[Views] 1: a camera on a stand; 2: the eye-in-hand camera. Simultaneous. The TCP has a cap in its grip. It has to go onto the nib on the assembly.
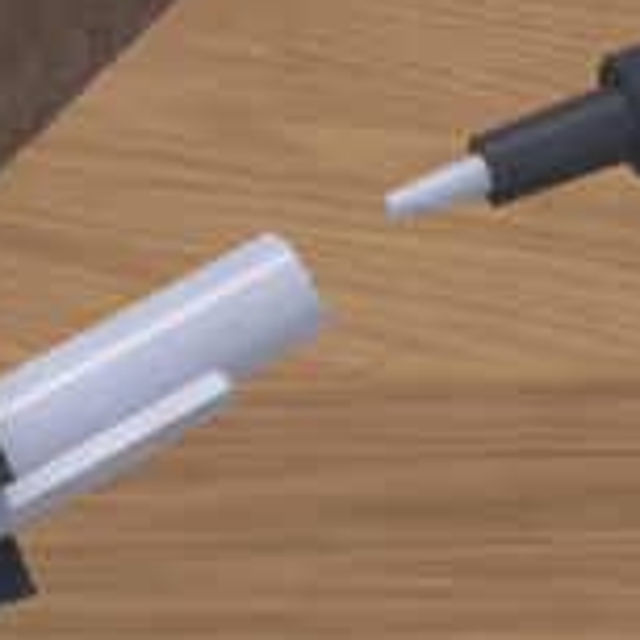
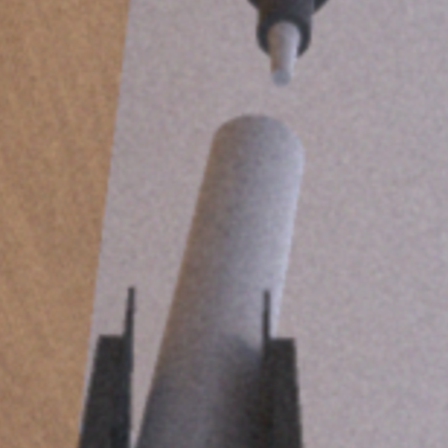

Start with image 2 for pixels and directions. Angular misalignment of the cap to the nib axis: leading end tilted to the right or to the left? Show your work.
Leading end at (257, 151)
30 mm back along its center line: (215, 355)
If it were straight, that would be at (243, 327)
The difference has a component of 26.2 px to the left
At about 10.03 px/mm, that's 26.2 / 10.03 = 2.6 mm
Its rear end leans asin(2.6 / 30) = 5° that way, so its leading end points to the right
Final answer: right

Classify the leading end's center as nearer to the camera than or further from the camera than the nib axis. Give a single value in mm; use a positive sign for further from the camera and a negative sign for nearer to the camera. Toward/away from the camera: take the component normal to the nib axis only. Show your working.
Image 2: leading end at (257, 151), nib at (281, 77)
Image 1: leading end at (296, 281), nib at (387, 207)
Let g be the gap along the axis, d the offset away from image 2's camera, and s the offset to the right in image 2
s ≈ -2.2 mm
In image 2 it looks 8.5 mm out along the axis: 0.52 g + 0.86 d + 0.01 s = 8.5
In image 1 it looks 10.6 mm out along the axis: 0.97 g - 0.18 d - 0.14 s = 10.6
Solving: g = 11.2 mm, d = 3.1 mm
Final answer: +3.1

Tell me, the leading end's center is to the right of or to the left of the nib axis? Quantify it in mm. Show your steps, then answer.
Leading end at (257, 151), nib at (281, 77)
Gap along the axis ≈ 11.1 mm
Pushed straight on, it lands at (262, 99)
Its miss has a component of 17.5 px to the left
Scale that way ≈ 7.96 px/mm
Offset = 17.5 / 7.96 = 2.2 mm
Final answer: left, 2.2 mm

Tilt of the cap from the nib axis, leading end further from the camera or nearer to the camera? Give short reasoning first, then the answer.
Leading end at (257, 151)
30 mm back along its center line: (215, 355)
If it were straight, that would be at (243, 327)
The difference has a component of 31.4 px further from the camera
At about 8.45 px/mm, that's 31.4 / 8.45 = 3.7 mm
Its rear end leans asin(3.7 / 30) = 7° that way, so its leading end points nearer to the camera
Final answer: nearer

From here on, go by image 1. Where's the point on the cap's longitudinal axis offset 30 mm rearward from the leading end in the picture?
(21, 433)

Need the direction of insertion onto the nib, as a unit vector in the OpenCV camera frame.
[0.89, -0.32, 0.33]

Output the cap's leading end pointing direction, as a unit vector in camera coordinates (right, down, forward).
[0.82, -0.44, 0.37]

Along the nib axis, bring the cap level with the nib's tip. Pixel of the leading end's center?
(403, 242)

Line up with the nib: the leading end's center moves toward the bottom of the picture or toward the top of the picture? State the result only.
up

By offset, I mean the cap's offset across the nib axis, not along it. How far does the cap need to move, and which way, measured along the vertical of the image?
3.7 mm toward the top
